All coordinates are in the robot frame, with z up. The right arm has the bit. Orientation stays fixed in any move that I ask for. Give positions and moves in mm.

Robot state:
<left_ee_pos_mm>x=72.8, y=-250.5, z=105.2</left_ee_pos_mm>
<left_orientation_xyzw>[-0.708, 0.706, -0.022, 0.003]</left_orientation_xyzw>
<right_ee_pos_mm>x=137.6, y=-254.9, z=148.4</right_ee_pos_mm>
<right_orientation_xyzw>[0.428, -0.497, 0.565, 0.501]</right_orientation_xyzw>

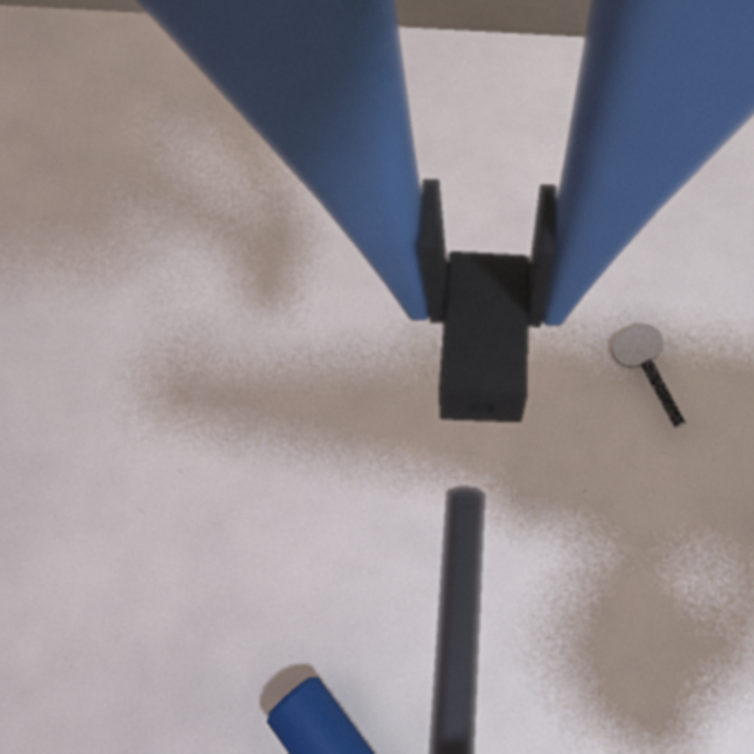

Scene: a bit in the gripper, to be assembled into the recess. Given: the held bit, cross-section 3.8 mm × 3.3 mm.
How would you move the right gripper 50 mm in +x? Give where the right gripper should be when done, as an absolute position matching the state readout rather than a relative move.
x=187.6, y=-254.9, z=148.4
